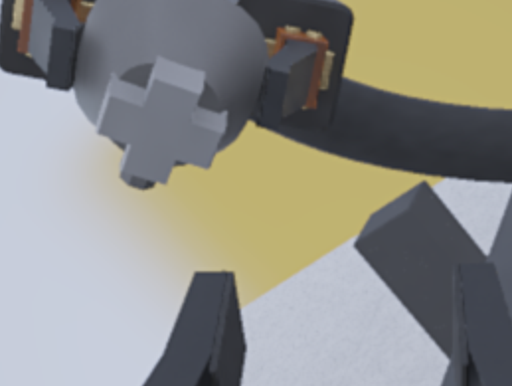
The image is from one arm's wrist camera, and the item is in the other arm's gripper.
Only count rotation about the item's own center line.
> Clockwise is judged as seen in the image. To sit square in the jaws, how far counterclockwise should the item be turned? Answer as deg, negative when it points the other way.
10
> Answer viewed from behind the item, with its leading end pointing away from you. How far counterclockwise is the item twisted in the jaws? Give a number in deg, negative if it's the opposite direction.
10
